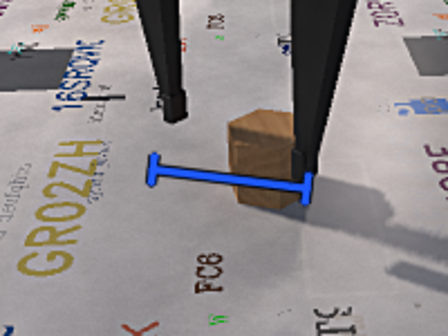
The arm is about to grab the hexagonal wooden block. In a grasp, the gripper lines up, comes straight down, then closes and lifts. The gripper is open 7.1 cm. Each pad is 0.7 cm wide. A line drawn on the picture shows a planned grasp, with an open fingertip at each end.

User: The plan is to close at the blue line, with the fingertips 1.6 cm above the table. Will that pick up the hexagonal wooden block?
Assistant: No.
